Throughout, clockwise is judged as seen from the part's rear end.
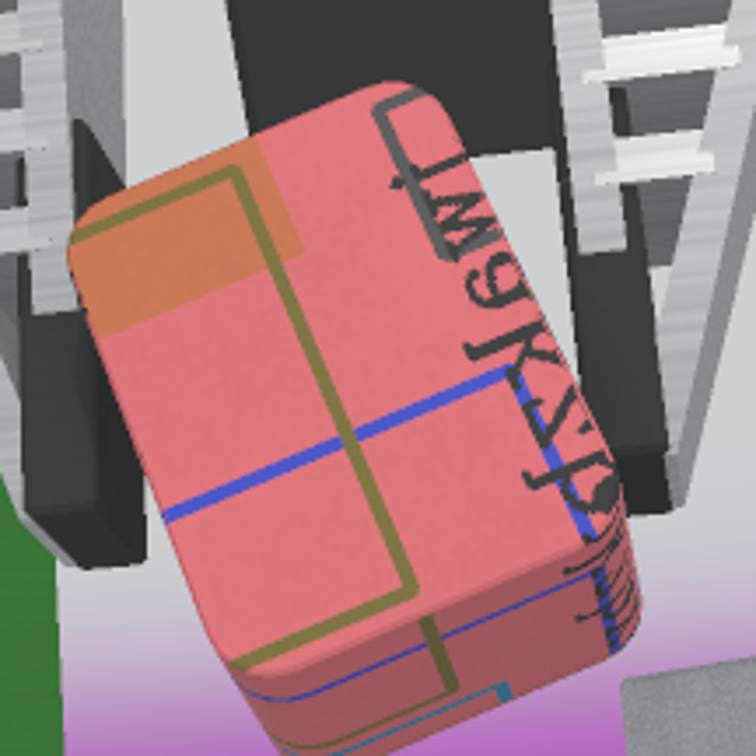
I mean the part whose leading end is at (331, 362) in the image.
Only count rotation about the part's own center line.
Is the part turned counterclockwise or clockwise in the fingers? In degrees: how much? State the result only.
18° clockwise
